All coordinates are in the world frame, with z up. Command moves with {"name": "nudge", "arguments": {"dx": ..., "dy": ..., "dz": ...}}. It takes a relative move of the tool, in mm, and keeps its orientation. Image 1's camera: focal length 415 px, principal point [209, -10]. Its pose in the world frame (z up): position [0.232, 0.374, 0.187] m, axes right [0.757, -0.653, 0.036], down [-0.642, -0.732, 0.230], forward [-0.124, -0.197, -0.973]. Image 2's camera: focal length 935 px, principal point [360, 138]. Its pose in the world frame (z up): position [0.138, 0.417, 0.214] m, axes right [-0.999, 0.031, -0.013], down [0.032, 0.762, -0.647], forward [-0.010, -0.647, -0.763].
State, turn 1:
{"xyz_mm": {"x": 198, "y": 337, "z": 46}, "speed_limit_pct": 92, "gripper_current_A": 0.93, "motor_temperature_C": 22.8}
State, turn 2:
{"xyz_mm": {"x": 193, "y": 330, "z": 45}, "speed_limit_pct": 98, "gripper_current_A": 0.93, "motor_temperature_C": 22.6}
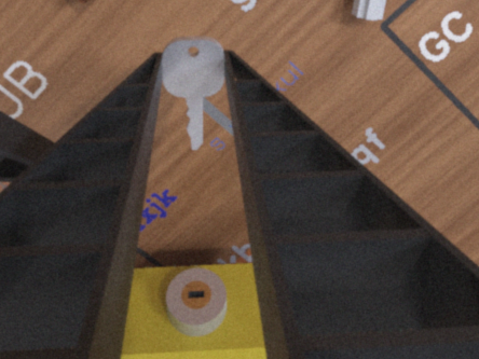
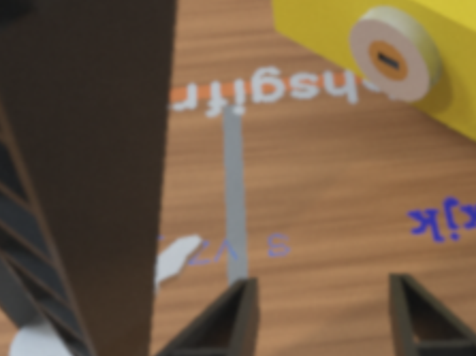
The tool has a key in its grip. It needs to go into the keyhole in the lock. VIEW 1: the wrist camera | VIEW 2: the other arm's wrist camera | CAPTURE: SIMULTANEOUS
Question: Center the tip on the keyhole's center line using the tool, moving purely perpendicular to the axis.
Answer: {"name": "nudge", "arguments": {"dx": -1, "dy": 1, "dz": 3}}
